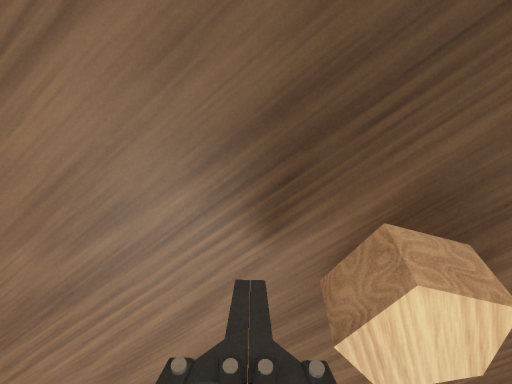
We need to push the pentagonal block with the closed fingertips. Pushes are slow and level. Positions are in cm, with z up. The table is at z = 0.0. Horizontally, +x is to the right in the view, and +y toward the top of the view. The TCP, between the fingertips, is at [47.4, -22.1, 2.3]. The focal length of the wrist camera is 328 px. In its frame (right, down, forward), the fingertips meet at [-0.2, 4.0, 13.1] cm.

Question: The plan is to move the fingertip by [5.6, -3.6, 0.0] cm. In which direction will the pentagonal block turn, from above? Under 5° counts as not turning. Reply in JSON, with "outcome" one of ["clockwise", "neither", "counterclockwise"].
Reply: {"outcome": "counterclockwise"}

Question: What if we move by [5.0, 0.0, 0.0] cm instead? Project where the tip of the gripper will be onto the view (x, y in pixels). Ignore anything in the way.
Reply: [374, 291]
